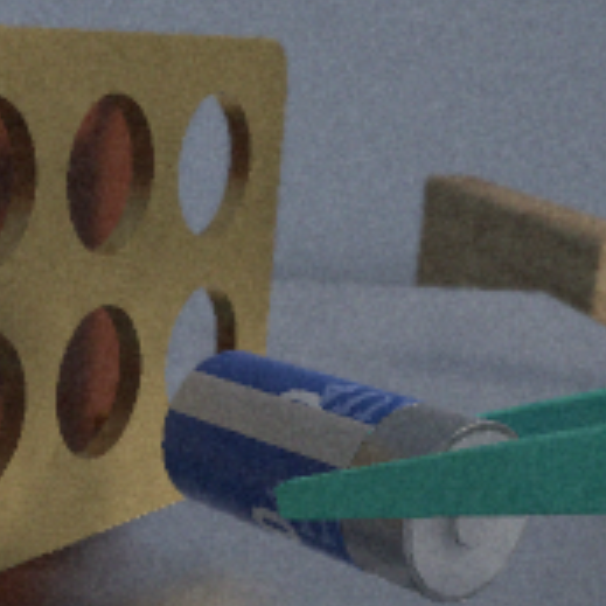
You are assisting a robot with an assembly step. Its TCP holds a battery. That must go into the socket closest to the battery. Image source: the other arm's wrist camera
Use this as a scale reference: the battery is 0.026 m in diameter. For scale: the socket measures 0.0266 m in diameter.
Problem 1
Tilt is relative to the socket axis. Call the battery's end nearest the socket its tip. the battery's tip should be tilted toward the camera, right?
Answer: yes
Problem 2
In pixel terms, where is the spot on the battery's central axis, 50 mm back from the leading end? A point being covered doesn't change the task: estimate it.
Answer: [471, 514]
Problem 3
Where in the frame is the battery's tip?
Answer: [222, 427]
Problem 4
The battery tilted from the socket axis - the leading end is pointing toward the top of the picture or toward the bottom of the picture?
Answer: up
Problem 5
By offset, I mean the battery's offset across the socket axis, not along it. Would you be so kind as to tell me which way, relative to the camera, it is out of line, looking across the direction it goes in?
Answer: Away from the camera
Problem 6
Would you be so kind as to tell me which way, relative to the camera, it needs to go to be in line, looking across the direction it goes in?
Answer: Toward the camera
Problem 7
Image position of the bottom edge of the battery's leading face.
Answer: [201, 503]
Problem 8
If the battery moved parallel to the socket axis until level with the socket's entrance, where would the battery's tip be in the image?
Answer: [112, 406]
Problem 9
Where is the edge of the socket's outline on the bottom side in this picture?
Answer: [85, 459]
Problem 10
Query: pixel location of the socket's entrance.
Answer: [100, 382]
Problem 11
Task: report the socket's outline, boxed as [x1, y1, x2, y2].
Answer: [55, 305, 141, 459]
